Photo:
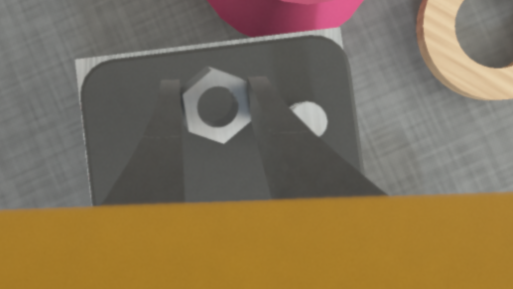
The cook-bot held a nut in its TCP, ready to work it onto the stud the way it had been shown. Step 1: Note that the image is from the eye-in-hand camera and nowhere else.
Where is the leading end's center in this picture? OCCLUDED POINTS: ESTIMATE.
(212, 101)

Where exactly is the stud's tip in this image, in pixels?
(308, 120)

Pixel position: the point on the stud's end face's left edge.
(289, 120)

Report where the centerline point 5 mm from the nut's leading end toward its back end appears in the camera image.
(216, 105)

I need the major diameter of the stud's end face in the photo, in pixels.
38 px

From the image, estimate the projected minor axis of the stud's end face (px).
37 px

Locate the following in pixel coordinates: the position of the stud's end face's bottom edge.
(308, 139)

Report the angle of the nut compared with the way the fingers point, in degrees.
10 deg

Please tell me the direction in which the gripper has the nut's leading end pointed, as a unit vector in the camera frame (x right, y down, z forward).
[-0.12, -0.13, 0.98]

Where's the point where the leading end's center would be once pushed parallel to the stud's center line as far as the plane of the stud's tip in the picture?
(211, 101)

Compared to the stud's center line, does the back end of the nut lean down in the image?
Yes

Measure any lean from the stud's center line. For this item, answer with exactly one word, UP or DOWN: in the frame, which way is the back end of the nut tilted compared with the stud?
DOWN

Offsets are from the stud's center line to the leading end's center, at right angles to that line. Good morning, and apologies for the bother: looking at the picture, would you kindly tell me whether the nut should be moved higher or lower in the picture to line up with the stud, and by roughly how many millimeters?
Lower, by 4.0 mm
